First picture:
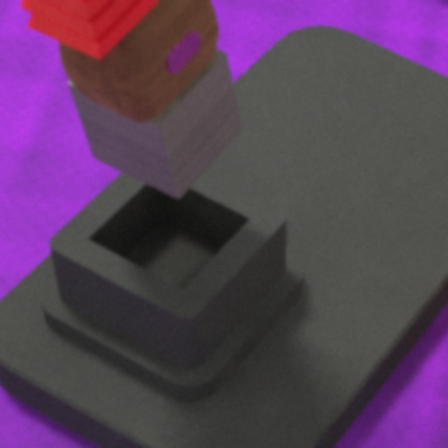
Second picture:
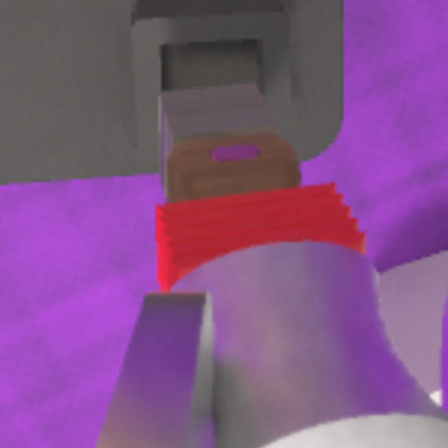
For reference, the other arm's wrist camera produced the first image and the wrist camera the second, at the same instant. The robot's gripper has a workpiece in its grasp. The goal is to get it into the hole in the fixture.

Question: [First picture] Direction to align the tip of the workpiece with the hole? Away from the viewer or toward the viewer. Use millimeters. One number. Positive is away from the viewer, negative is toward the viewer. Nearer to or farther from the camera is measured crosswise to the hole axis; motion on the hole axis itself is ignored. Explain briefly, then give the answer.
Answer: The first picture: tip at (169, 146), hole at (170, 228)
The second picture: tip at (206, 129), hole at (213, 89)
Let g be the gap along the axis, d the offset away from the first picture's camera, and s the offset to the right in the first picture
s ≈ 0.6 mm
In the first picture it looks 8.1 mm out along the axis: 0.69 g + 0.73 d = 8.1
In the second picture it looks -1.4 mm across the axis (right is positive): -0.84 d - 0.54 s = -1.4
Solving: g = 10.4 mm, d = 1.3 mm
So: -1.3
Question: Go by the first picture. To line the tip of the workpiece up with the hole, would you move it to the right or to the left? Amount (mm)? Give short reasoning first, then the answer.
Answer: Tip at (169, 146), hole at (170, 228)
Gap along the axis ≈ 10.4 mm
Pushed straight in, it lands at (175, 219)
Its miss has a component of 6.0 px to the right
Scale that way ≈ 9.65 px/mm
Offset = 6.0 / 9.65 = 0.6 mm
So: Left, 0.6 mm
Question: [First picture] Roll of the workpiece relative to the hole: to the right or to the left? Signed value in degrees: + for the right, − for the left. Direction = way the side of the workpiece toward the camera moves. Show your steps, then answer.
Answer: Across its tip, its midline runs from (138, 179) to (198, 114)
Matched to the hole, that would run from (138, 180) to (198, 114)
So it's rolled about 1° to the left
So: -1
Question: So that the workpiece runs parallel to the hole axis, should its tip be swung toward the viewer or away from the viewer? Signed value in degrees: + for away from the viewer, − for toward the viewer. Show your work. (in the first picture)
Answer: If it were straight, the workpiece would be seen about 47° from end-on
It's seen about 44° from end-on
Its tail end leans 47 - 44 = 3° toward the viewer, so its tip points away from the viewer
So: -3
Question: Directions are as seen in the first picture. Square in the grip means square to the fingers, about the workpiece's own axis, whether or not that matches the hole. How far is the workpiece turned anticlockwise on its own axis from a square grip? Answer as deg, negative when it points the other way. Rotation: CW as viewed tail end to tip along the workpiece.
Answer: -1
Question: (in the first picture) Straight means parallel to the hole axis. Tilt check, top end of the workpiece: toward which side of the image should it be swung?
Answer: Right
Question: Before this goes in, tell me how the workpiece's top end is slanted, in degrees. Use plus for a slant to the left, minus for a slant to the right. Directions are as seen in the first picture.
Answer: +7°
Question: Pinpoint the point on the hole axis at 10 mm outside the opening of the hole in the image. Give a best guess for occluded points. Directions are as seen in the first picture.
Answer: (163, 158)
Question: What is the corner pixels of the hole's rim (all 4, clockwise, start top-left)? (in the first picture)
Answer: (87, 238), (158, 172), (250, 218), (182, 289)
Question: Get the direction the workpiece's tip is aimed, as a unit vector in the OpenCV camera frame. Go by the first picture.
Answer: [0.03, 0.52, 0.85]
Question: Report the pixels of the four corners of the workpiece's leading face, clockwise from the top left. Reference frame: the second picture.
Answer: (159, 91), (251, 82), (251, 165), (162, 176)
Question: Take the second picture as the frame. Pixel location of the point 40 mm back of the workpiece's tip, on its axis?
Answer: (304, 374)
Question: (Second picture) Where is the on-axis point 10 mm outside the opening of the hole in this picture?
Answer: (219, 124)
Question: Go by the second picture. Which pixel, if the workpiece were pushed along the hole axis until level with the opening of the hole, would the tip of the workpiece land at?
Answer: (201, 93)
